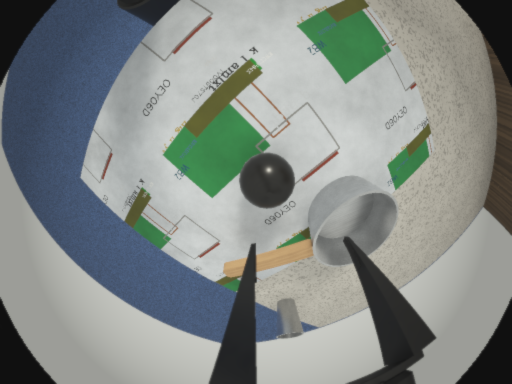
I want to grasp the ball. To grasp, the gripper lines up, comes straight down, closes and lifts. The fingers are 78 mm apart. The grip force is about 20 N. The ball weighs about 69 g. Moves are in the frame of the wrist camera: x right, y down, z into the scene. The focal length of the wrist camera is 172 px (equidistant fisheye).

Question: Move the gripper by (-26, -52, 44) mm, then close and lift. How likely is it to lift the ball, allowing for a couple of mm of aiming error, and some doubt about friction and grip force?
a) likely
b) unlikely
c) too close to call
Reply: a
